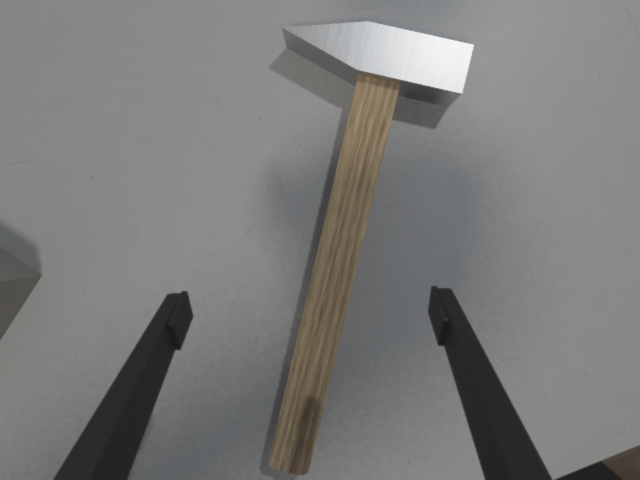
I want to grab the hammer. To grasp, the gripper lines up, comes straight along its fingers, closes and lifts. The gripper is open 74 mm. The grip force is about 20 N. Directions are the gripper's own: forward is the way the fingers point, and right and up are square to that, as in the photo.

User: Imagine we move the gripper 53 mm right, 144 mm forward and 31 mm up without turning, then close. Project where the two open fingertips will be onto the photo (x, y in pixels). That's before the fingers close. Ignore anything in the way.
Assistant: [343, 89] and [477, 85]

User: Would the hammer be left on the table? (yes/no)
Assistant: no
